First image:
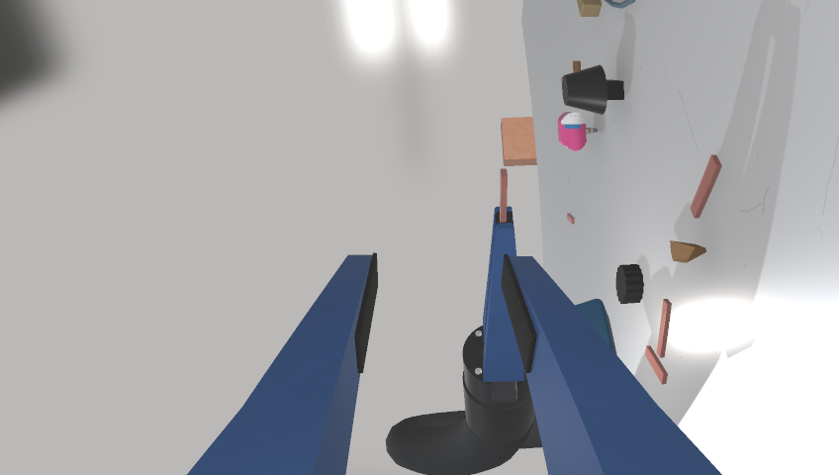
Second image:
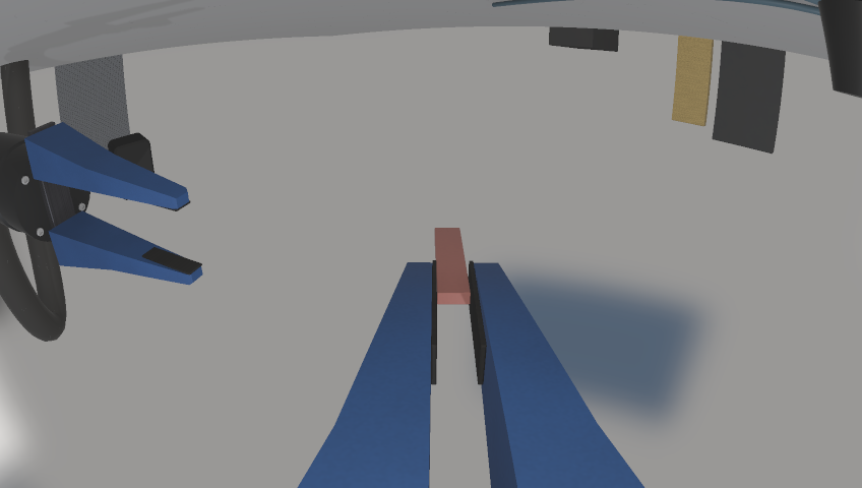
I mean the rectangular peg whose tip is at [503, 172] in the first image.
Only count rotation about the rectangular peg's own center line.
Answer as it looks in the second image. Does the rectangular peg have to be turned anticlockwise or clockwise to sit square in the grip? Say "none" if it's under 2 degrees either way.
none
